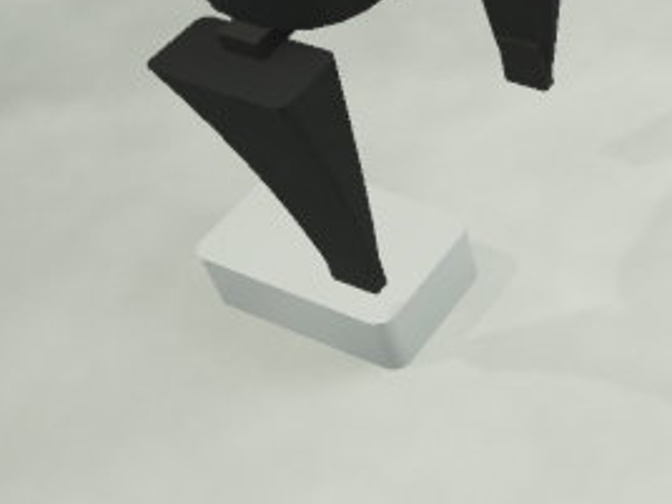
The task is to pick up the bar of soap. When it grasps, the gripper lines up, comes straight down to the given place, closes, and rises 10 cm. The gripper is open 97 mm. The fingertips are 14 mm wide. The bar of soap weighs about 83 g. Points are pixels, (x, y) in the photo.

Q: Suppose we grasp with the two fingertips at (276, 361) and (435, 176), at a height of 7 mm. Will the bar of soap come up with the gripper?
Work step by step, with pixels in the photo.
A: Way in: clear.
The fingers overlap it by 17 mm from their tips.
Width at the pads: 53 mm
Once gripped, the pads press on it head-on.
Weight: about 83 g
Center of mass: (340, 260), 3 mm horizontally from the middle of where it's gripped
The pads can hold that.
Answer: Yes.
